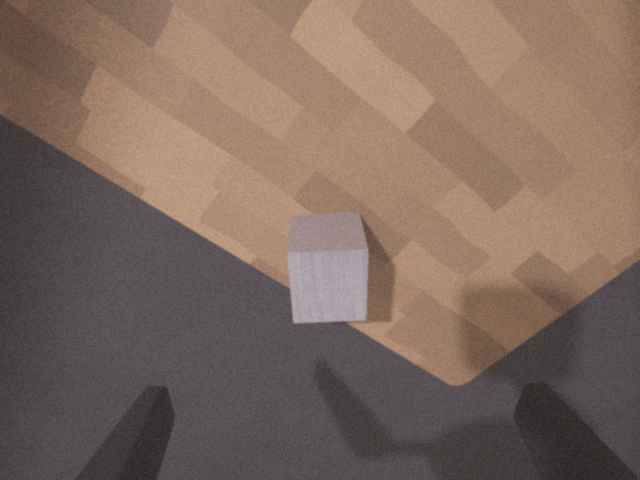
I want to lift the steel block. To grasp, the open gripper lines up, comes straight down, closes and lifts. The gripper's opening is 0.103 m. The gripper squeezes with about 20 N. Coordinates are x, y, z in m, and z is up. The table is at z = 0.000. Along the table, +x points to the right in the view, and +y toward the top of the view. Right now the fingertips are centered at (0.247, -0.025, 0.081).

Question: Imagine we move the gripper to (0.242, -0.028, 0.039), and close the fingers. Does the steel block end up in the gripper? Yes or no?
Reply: No

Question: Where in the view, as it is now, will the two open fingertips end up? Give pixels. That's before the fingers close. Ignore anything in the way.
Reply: (191, 316) and (455, 315)

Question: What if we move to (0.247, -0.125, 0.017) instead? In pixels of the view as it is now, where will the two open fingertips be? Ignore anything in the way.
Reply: (240, 421) and (422, 419)

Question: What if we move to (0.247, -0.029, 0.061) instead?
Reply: (190, 361) and (490, 359)
